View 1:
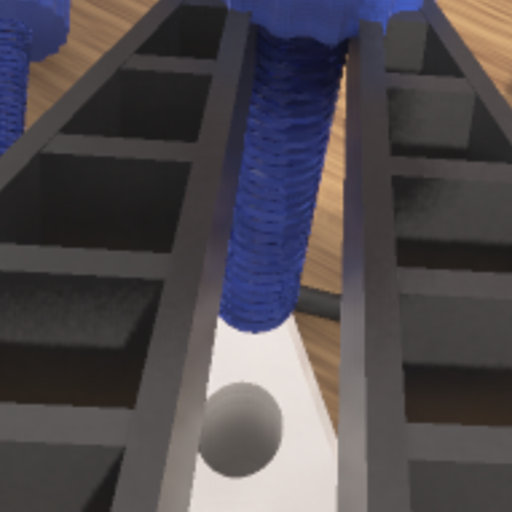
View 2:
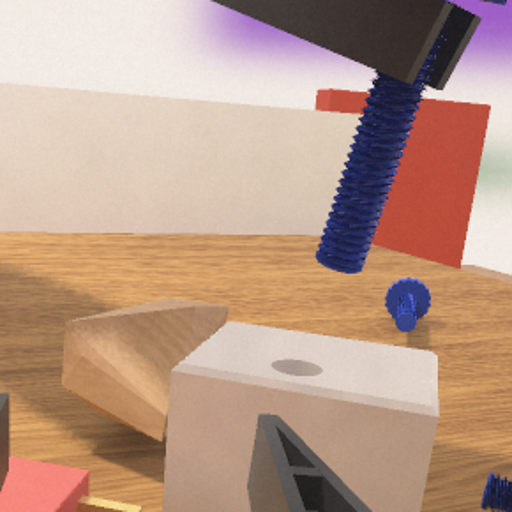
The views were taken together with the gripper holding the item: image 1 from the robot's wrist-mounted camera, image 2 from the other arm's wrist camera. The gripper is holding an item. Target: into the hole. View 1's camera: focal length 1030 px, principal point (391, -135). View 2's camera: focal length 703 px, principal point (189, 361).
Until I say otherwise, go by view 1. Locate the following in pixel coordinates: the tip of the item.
(254, 297)
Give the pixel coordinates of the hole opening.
(239, 428)
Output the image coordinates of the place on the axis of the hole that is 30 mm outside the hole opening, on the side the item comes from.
(242, 357)
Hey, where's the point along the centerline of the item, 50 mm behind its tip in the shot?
(301, 19)
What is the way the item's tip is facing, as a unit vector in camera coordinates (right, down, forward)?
[-0.18, 0.84, 0.51]
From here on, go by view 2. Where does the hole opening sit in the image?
(296, 367)
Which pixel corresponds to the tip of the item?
(338, 263)
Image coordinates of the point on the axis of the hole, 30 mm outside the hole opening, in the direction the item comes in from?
(310, 252)
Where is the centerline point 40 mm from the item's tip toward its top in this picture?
(397, 89)
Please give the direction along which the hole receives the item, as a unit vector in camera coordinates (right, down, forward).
[-0.07, 0.95, 0.31]
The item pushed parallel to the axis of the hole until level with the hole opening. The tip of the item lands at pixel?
(323, 377)
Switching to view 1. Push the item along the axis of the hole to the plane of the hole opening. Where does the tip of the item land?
(250, 370)
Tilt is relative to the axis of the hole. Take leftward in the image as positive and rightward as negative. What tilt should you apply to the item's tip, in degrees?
-4.1°
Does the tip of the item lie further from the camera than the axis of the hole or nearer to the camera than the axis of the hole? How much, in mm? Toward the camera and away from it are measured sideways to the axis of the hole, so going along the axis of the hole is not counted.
further, 8.4 mm
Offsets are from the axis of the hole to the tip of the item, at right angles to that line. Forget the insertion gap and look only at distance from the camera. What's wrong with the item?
Too far from the camera.
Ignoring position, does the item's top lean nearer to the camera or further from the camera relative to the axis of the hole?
further
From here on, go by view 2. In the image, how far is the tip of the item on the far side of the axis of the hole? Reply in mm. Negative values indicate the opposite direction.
-5.0
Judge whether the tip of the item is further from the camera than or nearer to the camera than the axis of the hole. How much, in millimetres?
nearer, 5.0 mm
